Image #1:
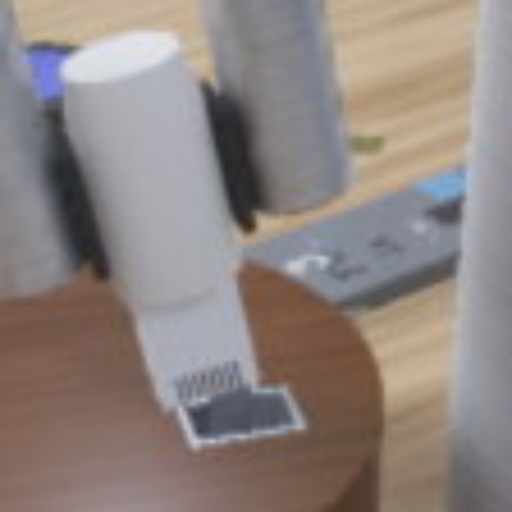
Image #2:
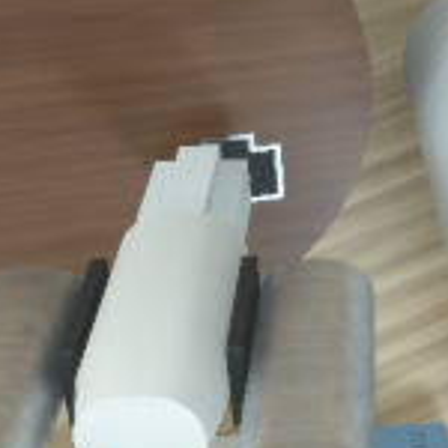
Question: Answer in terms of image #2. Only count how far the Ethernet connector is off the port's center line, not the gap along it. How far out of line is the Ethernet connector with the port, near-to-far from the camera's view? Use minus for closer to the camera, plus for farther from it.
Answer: -2.6 mm
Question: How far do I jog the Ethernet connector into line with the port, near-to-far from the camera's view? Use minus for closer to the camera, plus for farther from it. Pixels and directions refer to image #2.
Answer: +2.6 mm
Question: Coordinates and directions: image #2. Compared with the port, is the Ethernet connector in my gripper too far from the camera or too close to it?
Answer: It's too close to the camera.
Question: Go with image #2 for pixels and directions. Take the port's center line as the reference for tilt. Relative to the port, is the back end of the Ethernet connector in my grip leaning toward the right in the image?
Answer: No
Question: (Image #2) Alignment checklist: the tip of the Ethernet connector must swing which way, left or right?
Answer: left
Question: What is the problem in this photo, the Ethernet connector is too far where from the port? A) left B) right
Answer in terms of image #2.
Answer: A
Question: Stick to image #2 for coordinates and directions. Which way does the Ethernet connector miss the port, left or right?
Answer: left
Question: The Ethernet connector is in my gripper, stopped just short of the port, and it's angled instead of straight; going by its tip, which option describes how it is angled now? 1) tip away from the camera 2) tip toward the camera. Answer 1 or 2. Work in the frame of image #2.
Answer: 1
